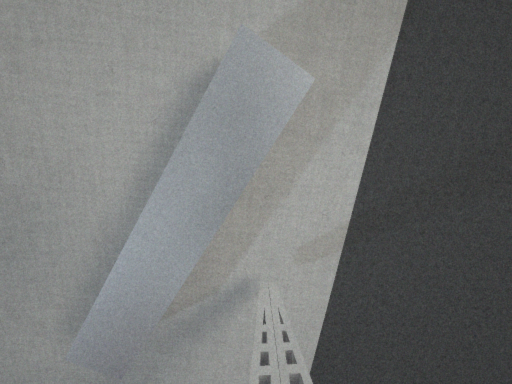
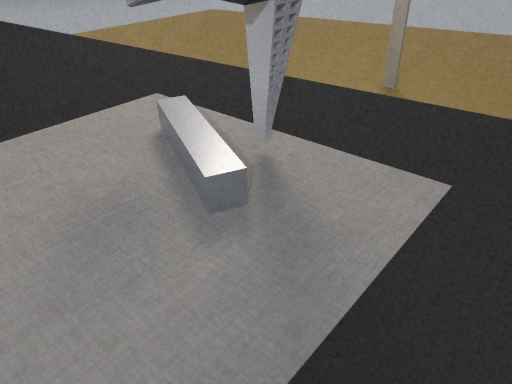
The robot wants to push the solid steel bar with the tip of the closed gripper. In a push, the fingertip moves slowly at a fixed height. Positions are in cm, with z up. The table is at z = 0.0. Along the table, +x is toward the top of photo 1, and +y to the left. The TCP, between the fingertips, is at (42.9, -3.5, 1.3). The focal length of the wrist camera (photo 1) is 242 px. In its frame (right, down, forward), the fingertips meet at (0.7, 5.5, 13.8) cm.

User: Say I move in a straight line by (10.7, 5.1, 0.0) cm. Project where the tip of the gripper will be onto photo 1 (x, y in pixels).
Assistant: (150, 84)

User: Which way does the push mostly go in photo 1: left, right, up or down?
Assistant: up

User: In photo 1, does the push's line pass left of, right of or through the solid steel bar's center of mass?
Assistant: Right of it

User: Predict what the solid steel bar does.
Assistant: It slides, and turns counterclockwise by about 30° (seen from above).
